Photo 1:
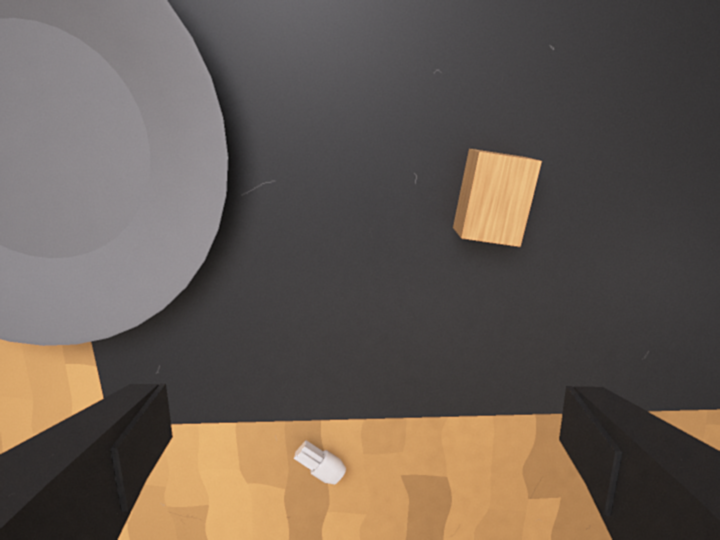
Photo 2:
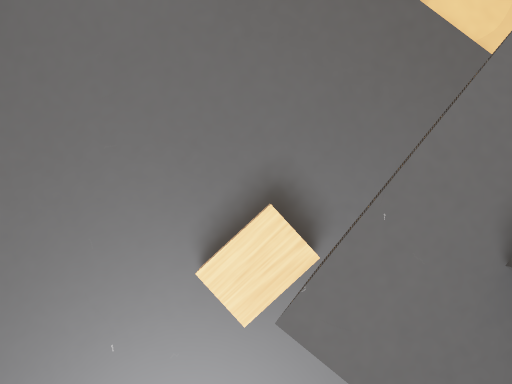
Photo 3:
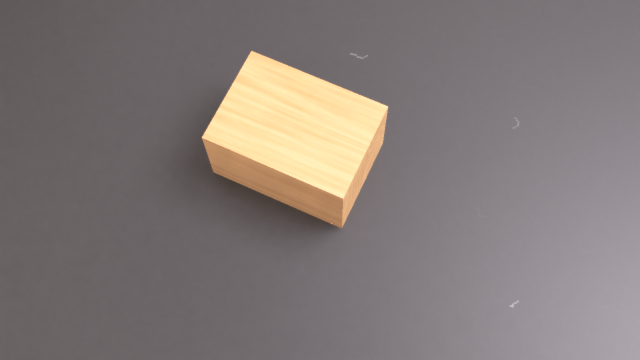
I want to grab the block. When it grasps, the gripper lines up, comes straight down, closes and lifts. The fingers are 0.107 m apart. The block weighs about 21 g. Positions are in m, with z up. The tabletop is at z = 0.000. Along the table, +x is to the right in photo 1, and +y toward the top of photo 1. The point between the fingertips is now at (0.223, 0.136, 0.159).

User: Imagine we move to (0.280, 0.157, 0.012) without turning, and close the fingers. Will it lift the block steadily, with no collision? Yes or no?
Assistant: Yes

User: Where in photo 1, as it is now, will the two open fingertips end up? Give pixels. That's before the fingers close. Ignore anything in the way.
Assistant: (372, 224) and (570, 225)

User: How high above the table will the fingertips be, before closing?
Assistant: 0.012 m

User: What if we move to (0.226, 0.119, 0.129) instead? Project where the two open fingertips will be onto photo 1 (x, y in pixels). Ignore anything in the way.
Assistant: (219, 406) and (534, 408)

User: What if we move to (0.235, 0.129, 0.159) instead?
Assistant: (219, 432) and (605, 435)

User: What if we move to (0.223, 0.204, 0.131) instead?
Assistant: (180, 151) and (553, 151)
